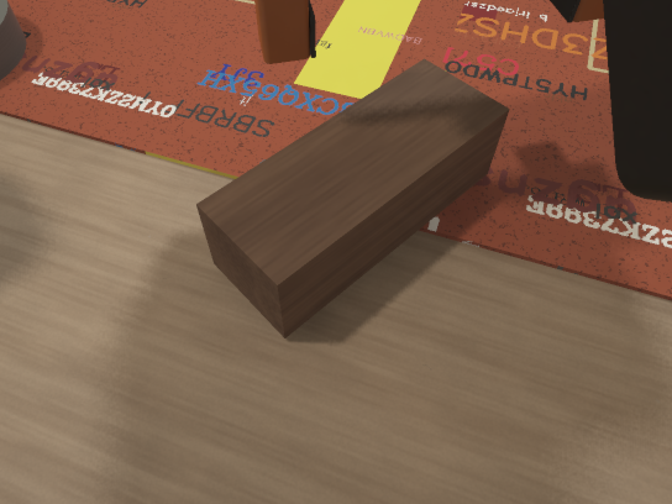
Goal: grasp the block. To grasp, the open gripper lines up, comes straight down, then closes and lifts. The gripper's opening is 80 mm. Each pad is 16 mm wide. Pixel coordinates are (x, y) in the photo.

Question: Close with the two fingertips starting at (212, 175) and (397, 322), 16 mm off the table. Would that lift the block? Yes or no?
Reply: Yes
